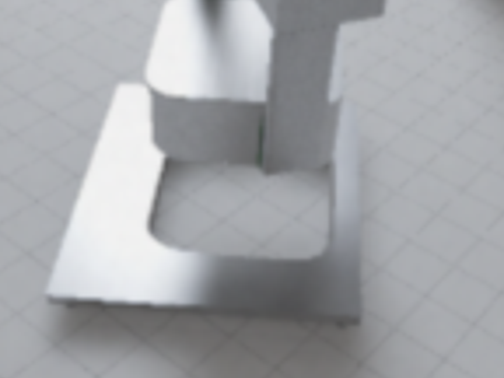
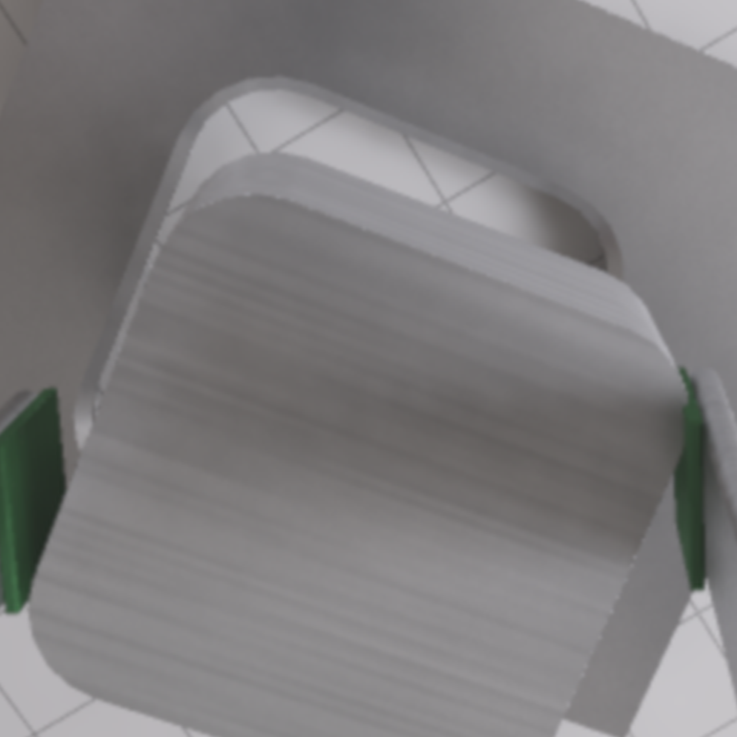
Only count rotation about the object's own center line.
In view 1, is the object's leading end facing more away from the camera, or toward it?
away
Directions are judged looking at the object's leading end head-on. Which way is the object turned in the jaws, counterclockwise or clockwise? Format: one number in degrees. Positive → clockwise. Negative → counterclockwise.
-24
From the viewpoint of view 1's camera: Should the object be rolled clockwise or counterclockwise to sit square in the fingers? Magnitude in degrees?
counterclockwise, 24°
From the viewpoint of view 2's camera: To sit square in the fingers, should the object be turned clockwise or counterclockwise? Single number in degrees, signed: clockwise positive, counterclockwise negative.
-24
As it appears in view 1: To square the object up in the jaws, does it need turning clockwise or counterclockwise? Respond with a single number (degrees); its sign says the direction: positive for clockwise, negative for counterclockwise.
-24
